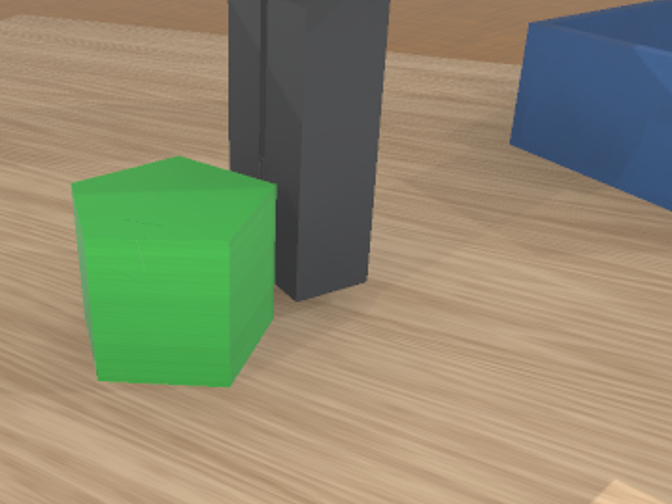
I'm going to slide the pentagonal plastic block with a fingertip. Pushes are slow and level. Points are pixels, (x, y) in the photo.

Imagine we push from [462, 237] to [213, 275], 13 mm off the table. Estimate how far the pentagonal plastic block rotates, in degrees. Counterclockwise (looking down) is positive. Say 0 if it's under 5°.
0
